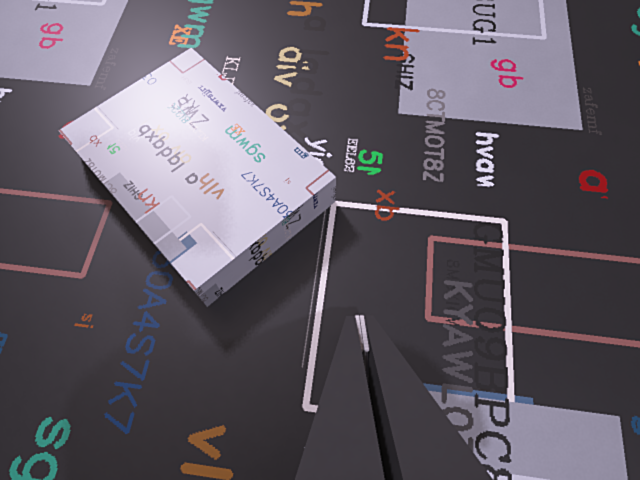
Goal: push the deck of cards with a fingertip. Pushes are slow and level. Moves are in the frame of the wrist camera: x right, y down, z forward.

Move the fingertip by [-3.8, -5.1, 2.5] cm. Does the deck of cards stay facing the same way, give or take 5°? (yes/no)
no

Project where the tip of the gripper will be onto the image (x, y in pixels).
[257, 189]

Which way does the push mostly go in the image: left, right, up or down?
up

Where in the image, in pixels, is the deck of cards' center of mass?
[198, 166]

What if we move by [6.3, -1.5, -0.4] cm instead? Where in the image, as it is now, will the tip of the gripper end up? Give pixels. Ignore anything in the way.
[548, 285]
